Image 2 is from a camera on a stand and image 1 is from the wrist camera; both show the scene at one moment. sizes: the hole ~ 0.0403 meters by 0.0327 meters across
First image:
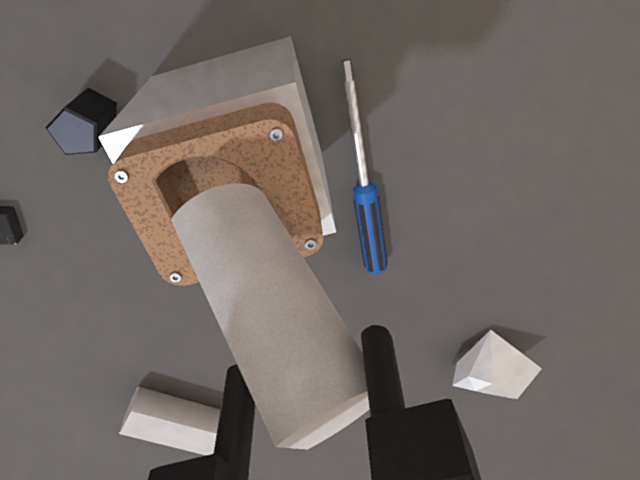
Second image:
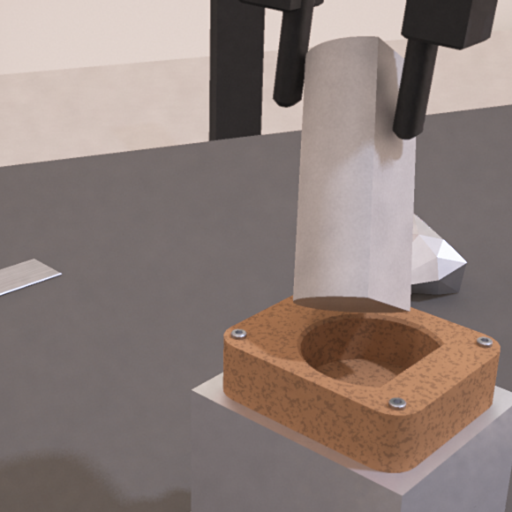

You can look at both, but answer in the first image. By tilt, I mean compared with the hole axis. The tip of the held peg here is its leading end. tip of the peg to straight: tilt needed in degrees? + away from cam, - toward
+13.6°

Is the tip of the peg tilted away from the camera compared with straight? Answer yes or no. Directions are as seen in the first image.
no

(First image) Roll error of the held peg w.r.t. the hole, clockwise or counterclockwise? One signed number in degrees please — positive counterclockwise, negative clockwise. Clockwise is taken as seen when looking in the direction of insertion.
8.4

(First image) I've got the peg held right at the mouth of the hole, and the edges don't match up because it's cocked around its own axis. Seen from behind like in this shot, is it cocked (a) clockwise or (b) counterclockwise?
b

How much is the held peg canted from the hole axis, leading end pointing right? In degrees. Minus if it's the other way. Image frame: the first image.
-31.1

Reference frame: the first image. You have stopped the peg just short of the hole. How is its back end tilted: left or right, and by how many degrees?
Right, 31.1°

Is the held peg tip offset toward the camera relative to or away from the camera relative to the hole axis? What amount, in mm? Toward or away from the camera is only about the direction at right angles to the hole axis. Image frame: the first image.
Toward, 3.7 mm

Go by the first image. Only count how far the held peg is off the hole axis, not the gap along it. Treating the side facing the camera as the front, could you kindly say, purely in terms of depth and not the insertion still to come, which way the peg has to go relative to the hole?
Toward the back

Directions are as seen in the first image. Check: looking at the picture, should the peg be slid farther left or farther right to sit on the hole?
Farther left

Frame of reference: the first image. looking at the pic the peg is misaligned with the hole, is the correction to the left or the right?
to the left
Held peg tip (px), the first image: [218, 222]
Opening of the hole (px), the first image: [206, 211]
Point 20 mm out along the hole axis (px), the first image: [198, 243]
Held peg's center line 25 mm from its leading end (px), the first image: [250, 282]
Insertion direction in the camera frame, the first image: [-0.05, -0.54, 0.84]
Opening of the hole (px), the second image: [372, 348]
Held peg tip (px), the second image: [356, 305]
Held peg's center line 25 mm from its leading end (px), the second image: [360, 217]
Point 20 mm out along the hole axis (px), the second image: [377, 283]
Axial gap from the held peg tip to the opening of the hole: 11.6 mm
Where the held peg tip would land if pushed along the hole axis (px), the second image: [353, 341]
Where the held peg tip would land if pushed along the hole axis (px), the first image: [222, 205]

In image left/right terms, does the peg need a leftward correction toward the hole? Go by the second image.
No

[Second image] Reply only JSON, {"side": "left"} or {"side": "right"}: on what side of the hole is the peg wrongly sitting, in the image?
{"side": "left"}

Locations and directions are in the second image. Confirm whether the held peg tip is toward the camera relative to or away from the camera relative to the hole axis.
Away

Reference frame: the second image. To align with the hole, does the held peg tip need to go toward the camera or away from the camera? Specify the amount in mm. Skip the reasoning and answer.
Toward, 2.8 mm
